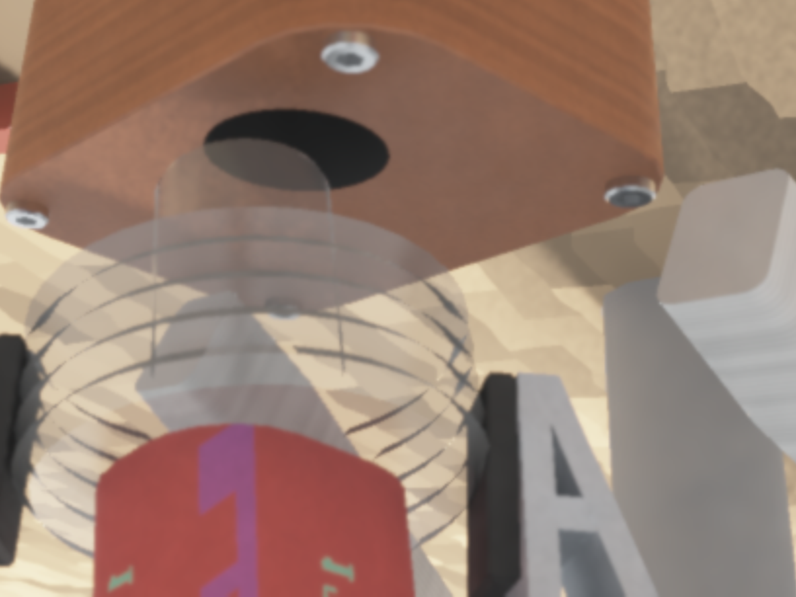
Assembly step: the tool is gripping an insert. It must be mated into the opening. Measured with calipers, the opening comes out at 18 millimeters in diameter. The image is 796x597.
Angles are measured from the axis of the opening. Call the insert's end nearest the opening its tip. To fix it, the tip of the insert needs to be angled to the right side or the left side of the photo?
It needs to be angled to the right side.

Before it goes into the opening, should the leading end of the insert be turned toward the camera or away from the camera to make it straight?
toward

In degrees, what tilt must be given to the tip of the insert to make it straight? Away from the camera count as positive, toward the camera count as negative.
-13°

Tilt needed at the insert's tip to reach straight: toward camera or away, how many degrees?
Toward, 13°

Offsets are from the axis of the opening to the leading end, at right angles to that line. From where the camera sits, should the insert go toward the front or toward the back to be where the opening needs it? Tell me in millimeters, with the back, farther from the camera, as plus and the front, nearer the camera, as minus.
+6 mm

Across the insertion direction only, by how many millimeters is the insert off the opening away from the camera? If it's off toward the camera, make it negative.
-6 mm

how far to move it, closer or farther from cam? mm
farther, 6 mm

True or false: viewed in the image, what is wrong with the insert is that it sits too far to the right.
False

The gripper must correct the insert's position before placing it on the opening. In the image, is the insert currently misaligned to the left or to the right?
To the left

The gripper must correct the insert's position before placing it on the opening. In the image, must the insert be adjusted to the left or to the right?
To the right
